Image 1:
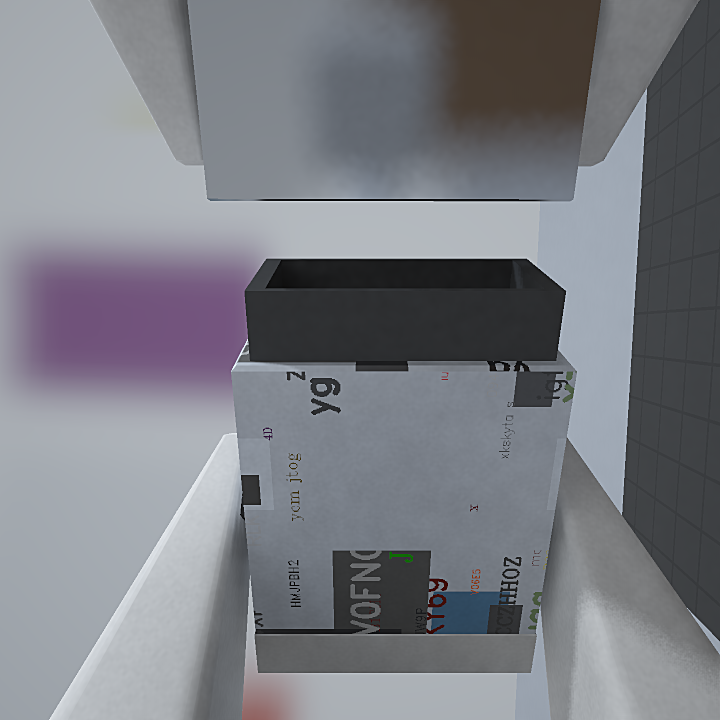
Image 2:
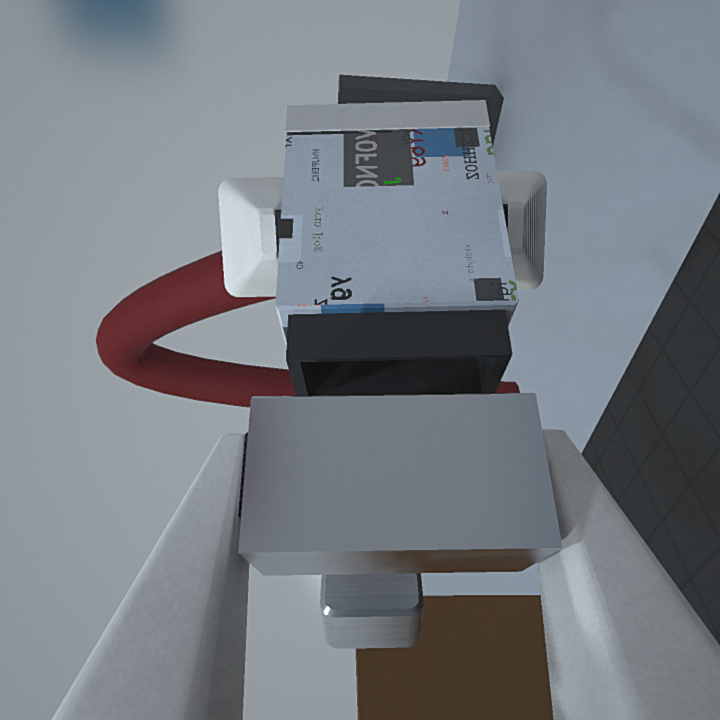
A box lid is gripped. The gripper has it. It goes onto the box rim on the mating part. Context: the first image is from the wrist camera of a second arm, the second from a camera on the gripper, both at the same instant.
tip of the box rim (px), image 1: (400, 272)
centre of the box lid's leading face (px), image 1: (386, 190)
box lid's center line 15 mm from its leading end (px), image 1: (388, 75)
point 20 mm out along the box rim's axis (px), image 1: (404, 122)
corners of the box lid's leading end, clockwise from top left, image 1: (207, 201), (245, 182), (525, 182), (573, 201)
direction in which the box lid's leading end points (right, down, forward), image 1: [0.00, 0.92, 0.38]
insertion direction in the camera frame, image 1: [0.00, 0.92, 0.38]
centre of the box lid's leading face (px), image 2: (390, 421)
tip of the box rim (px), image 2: (397, 379)
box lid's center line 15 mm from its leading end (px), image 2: (393, 504)
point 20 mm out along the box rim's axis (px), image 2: (402, 479)
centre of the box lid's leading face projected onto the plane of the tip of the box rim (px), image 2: (387, 367)
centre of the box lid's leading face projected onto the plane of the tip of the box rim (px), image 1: (385, 264)
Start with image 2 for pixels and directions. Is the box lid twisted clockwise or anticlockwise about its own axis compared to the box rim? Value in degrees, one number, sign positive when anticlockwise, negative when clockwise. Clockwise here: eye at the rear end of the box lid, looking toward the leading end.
-1.0
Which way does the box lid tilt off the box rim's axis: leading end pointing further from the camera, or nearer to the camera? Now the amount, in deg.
0.0 deg
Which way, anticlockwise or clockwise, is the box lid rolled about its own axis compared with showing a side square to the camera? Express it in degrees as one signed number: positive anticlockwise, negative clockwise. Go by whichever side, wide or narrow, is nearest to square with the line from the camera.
-3.4
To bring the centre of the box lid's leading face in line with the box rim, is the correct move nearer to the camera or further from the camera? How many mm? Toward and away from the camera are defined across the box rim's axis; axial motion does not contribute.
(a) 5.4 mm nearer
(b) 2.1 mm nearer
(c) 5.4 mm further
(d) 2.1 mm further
c
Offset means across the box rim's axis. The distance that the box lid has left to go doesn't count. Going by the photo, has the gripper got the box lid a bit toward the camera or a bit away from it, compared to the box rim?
A bit toward the camera, 5.4 mm.
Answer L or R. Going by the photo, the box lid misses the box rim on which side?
L
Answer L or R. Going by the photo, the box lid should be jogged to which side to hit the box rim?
R
